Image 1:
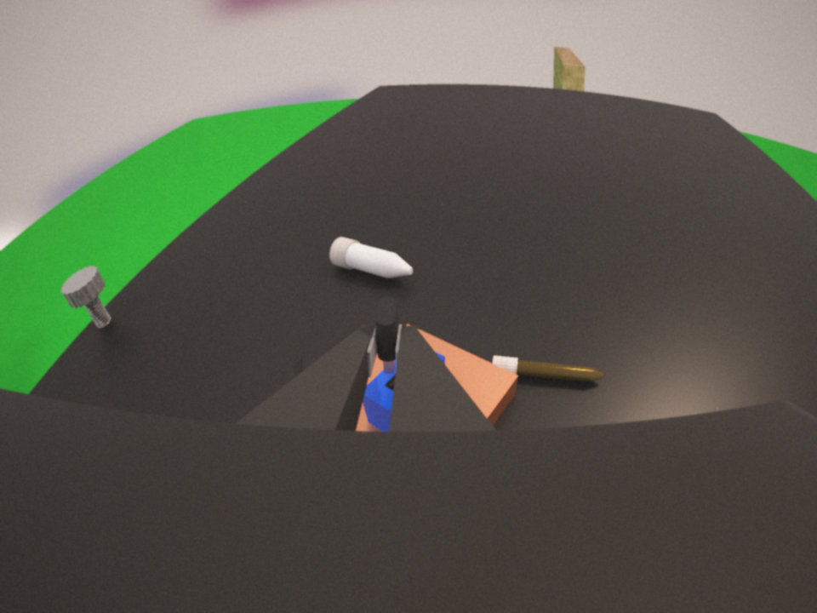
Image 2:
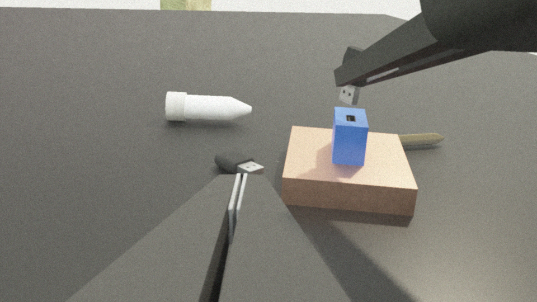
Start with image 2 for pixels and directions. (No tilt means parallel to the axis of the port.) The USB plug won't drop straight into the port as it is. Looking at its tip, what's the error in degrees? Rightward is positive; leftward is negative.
-6°
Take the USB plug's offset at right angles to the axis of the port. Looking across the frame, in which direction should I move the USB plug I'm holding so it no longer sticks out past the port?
To the right.
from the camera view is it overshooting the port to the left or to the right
to the left
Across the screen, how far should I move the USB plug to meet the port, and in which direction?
3 mm to the right
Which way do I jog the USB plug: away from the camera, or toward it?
away
